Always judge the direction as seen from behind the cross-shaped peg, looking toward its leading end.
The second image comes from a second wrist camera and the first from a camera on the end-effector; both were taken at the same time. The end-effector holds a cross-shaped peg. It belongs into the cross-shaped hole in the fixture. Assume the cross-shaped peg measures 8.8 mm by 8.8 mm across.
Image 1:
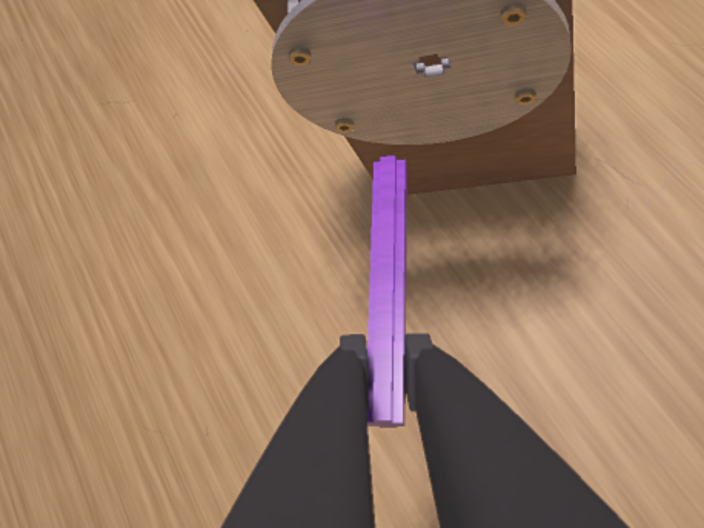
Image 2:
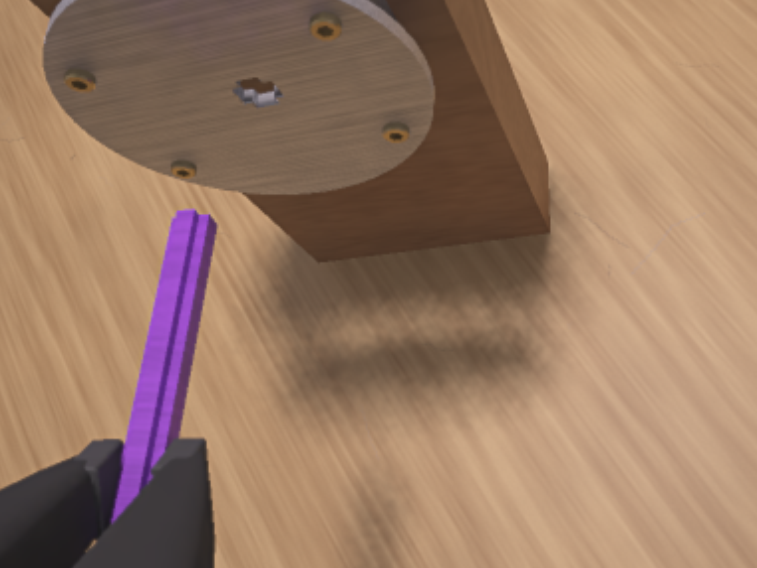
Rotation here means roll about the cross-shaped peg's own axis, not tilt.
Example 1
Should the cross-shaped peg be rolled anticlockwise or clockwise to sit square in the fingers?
clockwise
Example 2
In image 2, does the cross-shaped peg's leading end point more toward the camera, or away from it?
away
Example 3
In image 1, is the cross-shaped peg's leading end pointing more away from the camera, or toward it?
away
